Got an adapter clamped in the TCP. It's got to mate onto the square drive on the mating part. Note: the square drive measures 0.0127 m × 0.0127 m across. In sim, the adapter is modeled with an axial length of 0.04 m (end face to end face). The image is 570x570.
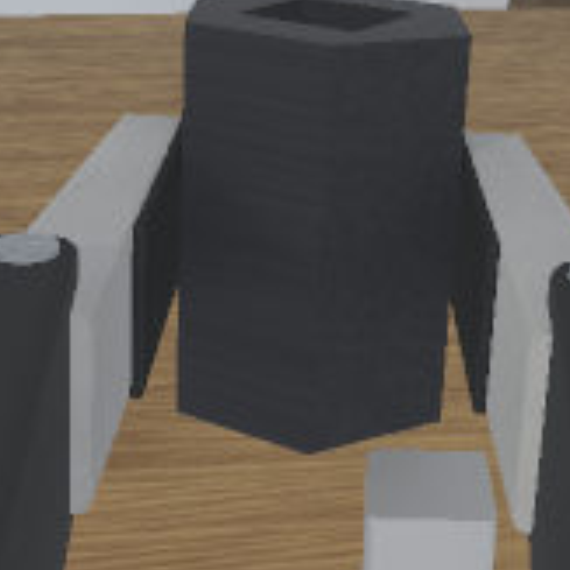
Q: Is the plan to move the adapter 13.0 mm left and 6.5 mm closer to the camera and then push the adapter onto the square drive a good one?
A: Not yet. That move goes the wrong way. Swing the adapter's rear end 2° closer to the camera, pivoting on its lower end. Twist it 29° counterclockwise, as seen from its rear end. Shift the adapter 13.0 mm right and 6.5 mm closer to the camera. Then push it straight on.

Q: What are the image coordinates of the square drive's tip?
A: (429, 483)

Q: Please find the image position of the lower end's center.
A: (309, 383)

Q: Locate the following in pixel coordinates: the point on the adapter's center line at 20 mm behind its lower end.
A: (318, 204)

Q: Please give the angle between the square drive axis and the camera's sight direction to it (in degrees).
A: 57

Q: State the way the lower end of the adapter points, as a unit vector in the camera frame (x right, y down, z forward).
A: [-0.06, 0.96, 0.26]

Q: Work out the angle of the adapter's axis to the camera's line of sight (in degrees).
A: 64

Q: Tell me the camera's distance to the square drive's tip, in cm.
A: 14.0 cm

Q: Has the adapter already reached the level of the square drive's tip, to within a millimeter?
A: No

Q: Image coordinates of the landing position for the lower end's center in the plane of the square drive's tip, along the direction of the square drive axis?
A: (307, 444)

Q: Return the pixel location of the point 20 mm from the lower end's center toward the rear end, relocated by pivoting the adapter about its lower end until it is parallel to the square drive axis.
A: (313, 207)
